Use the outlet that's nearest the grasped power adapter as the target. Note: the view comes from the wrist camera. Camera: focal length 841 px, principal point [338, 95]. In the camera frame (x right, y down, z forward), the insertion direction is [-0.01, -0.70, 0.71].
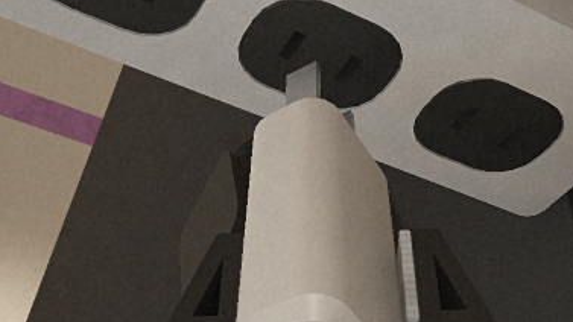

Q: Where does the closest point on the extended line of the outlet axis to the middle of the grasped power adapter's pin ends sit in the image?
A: [320, 94]
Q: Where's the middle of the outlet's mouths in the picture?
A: [320, 57]
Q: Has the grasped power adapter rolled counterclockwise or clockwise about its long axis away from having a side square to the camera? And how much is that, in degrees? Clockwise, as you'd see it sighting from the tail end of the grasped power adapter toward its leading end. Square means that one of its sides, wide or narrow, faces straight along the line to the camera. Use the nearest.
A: counterclockwise, 29.7°
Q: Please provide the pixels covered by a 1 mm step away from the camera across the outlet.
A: 3.8
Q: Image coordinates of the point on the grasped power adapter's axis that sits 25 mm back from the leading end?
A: [322, 179]
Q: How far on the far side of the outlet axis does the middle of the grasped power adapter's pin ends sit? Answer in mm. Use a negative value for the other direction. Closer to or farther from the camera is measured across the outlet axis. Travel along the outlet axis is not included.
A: 0.0
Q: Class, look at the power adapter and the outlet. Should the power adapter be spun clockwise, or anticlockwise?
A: anticlockwise
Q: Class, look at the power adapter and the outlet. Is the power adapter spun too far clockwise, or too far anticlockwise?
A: clockwise
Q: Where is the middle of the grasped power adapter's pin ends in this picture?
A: [320, 94]
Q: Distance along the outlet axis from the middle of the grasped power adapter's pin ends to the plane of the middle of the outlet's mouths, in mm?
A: 10.3 mm
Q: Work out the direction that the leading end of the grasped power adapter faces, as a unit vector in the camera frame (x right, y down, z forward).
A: [-0.03, -0.56, 0.83]
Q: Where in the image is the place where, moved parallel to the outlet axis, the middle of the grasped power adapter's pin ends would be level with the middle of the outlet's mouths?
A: [321, 57]
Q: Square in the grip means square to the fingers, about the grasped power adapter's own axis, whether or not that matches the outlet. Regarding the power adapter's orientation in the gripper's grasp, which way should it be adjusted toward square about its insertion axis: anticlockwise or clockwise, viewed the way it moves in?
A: Clockwise
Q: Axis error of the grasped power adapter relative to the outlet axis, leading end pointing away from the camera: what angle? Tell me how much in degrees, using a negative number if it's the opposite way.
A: 10.8
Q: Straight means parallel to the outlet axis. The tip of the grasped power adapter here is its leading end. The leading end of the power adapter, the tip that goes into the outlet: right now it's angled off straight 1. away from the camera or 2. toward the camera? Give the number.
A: 1
